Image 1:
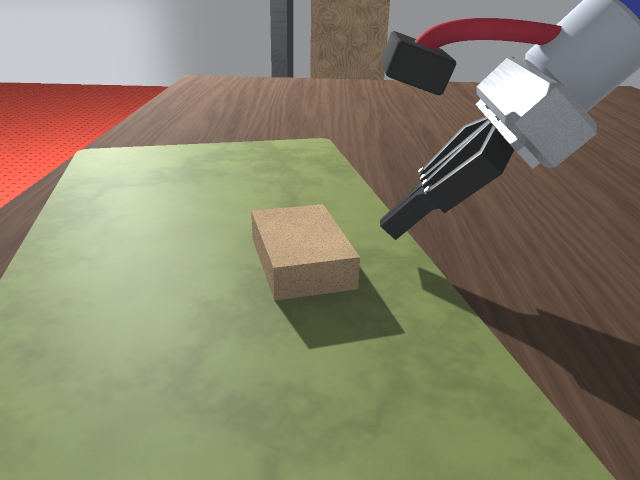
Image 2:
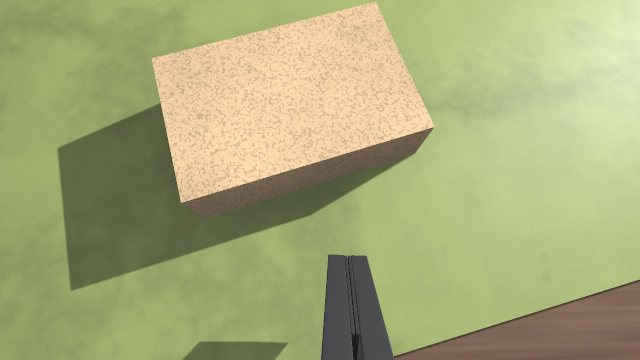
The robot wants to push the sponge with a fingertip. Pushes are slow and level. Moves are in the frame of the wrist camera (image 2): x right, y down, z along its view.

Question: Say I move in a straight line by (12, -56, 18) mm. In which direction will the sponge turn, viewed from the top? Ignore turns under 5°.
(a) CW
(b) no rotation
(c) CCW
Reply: c
